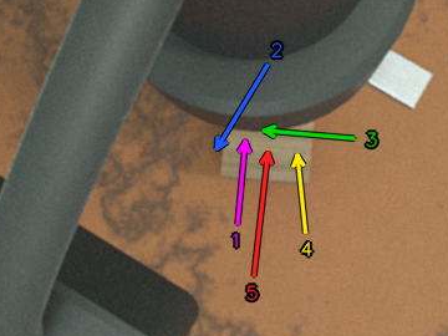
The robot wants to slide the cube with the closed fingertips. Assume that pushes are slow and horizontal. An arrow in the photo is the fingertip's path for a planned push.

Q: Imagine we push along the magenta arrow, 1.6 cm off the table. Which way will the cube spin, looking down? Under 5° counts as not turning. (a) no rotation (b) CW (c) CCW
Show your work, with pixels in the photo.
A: The push goes from [237, 223] to [245, 141].
In the photo, it goes mostly up.
The center of mass is at [269, 140].
The push's line passes left of the center of mass.
Pushing up, left of the center of mass, turns it clockwise.
Answer: b
